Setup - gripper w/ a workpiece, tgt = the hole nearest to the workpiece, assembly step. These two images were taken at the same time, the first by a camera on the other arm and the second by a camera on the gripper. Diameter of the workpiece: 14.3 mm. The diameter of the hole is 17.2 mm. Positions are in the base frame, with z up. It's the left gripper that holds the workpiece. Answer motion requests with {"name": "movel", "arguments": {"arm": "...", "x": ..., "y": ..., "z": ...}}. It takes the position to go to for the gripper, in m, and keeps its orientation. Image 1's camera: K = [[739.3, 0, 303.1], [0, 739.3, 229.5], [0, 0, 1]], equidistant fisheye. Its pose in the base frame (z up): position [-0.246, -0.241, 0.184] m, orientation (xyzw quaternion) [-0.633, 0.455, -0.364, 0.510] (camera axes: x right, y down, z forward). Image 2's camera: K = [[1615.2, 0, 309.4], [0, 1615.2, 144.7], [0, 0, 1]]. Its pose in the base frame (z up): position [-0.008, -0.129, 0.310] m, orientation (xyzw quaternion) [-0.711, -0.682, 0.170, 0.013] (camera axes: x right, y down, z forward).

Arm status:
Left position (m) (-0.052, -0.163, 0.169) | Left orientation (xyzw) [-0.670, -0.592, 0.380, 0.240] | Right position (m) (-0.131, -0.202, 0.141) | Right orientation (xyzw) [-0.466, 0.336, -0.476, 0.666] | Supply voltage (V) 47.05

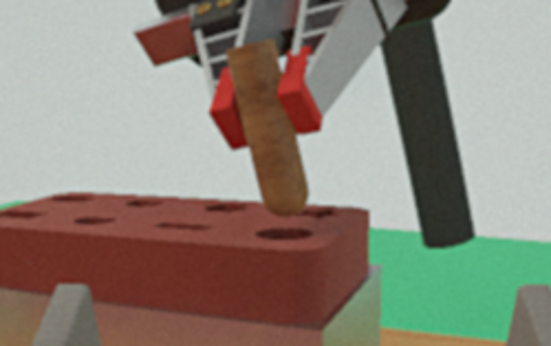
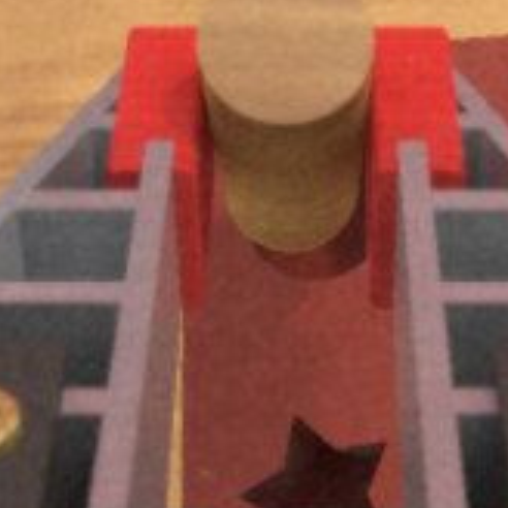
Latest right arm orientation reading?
[-0.466, 0.336, -0.476, 0.666]
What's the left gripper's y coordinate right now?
-0.163
